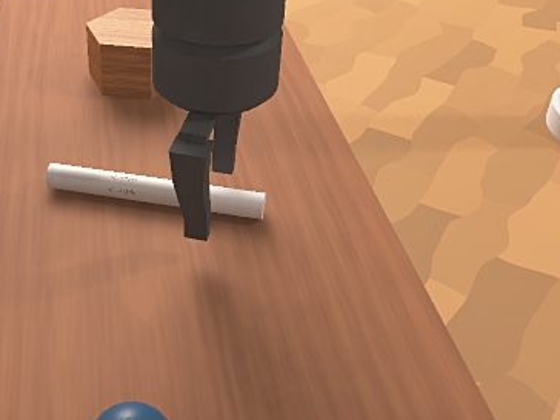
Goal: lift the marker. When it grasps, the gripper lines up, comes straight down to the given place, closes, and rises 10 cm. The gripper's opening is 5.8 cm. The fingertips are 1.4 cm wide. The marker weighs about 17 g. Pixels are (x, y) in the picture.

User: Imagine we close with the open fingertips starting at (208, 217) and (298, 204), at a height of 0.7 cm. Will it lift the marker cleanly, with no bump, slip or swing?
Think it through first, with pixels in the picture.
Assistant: Way in: clear.
The fingers overlap it by 0.9 cm from their tips.
They meet a corner or a slope.
That's too steep for friction to hold.
Answer: No
